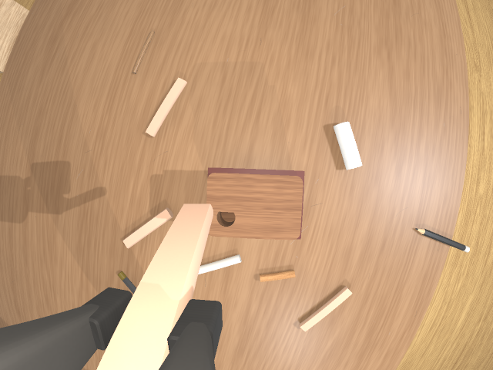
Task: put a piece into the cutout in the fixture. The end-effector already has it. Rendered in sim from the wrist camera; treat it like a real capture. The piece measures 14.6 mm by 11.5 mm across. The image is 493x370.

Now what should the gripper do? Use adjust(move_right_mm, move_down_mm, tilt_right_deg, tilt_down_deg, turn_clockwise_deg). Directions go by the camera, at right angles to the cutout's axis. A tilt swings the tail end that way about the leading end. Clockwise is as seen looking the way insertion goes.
adjust(-0.1, 16.3, -4, -16, 2)
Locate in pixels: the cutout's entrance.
[226, 217]
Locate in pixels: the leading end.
[197, 212]
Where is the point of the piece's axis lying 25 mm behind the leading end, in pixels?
[186, 240]
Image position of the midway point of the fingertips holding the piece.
[161, 308]
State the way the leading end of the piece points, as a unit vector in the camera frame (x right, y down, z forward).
[-0.01, -0.30, 0.95]
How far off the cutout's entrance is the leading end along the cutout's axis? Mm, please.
Can't tell exactly when looking along the axis: probably 71 to 93 mm. A look from the side would help.
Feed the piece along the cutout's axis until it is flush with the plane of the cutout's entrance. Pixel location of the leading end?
[225, 197]
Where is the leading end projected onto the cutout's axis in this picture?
[198, 247]
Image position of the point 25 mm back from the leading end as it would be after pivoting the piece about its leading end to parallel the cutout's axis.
[179, 221]
